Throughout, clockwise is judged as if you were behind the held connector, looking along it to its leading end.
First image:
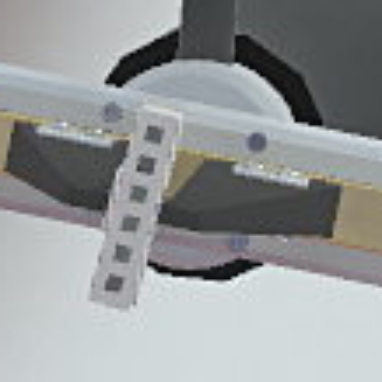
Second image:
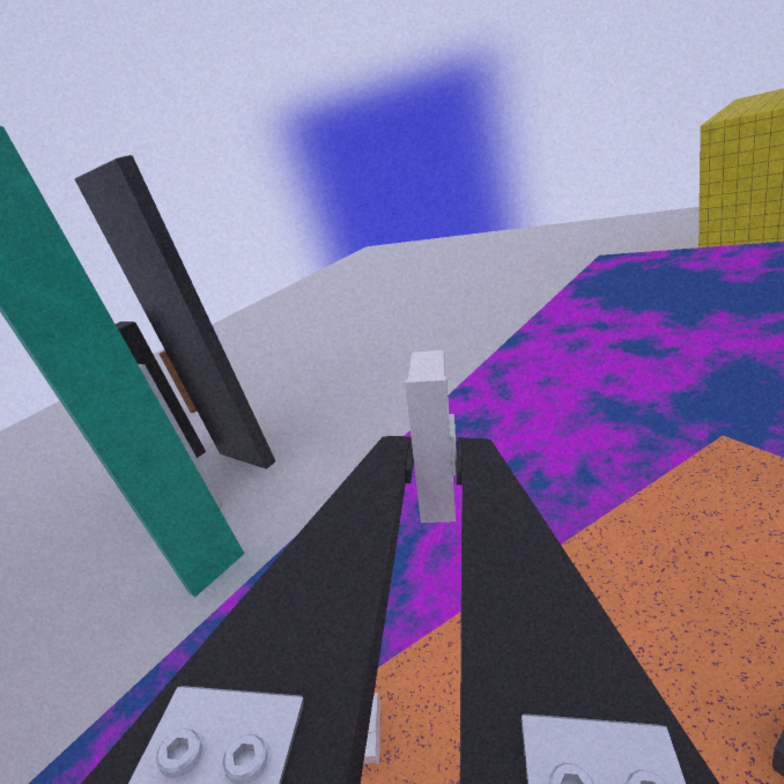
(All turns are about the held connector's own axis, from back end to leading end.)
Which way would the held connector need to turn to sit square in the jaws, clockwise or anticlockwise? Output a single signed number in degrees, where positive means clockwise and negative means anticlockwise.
4
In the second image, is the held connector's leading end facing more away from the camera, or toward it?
Away
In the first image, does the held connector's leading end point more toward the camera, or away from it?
Toward
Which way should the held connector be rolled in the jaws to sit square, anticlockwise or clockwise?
Clockwise
